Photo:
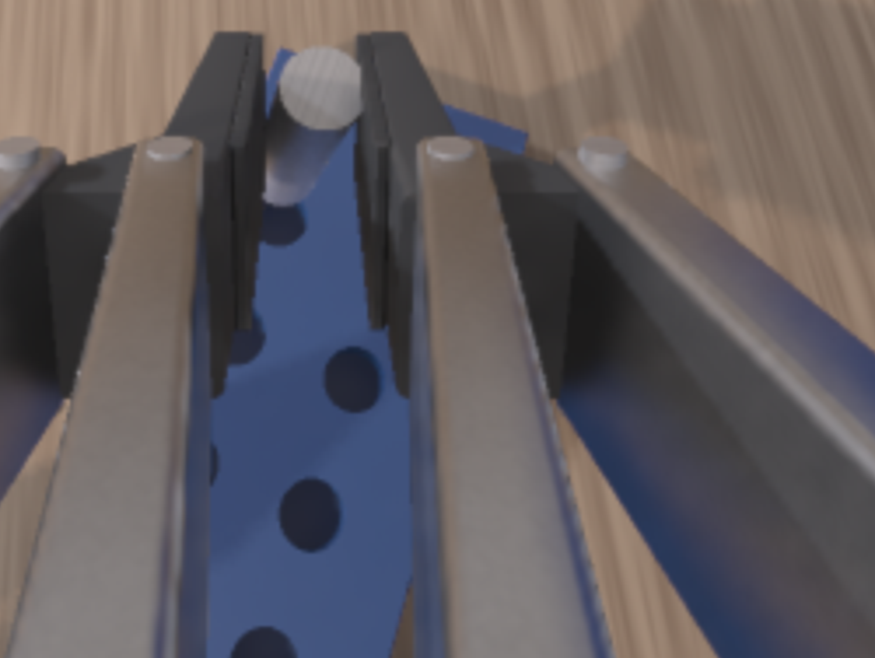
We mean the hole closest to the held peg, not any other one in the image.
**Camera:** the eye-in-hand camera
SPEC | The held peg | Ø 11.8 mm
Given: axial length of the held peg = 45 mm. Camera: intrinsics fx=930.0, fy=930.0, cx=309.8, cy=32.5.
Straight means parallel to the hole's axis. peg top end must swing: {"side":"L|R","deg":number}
{"side":"L","deg":6}
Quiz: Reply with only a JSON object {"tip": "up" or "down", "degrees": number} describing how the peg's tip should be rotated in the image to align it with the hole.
{"tip": "down", "degrees": 3}
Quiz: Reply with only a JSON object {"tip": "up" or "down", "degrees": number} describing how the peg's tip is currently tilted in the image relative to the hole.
{"tip": "up", "degrees": 3}
